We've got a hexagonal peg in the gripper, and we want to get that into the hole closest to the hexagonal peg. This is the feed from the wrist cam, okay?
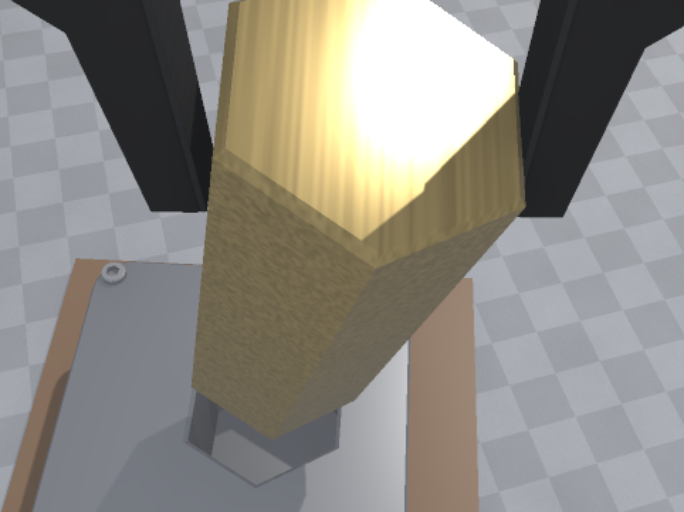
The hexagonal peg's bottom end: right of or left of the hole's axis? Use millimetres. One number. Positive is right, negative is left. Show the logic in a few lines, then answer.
Tip at (277, 351), hole at (265, 404)
Gap along the axis ≈ 28.9 mm
Pushed straight in, it lands at (287, 404)
Its miss has a component of 20.7 px right
Scale that way ≈ 3.87 px/mm
Offset = 20.7 / 3.87 = 5.3 mm
Final answer: 5.3

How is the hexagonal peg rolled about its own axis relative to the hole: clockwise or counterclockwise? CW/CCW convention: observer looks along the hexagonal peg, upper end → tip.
counterclockwise

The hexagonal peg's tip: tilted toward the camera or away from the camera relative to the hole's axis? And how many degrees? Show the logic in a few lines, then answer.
Tip at (277, 351)
50 mm back along its center line: (315, 259)
If it were straight, that would be at (251, 210)
The difference has a component of 52.6 px toward the camera
At about 4.71 px/mm, that's 52.6 / 4.71 = 11.2 mm
Its upper end leans asin(11.2 / 50) = 13° that way, so its tip points away from the camera
Final answer: away, 13°
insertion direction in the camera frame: [-0.04, 0.49, 0.87]
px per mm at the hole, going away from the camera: 3.4
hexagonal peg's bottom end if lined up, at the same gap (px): (252, 350)
